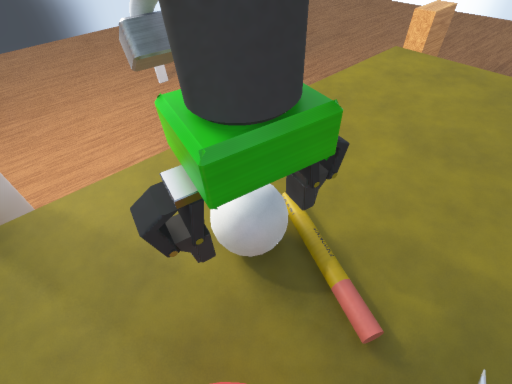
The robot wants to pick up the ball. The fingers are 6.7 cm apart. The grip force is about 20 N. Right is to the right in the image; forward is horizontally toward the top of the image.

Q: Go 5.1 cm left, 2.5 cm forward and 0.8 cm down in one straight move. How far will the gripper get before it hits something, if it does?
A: About 1.6 cm
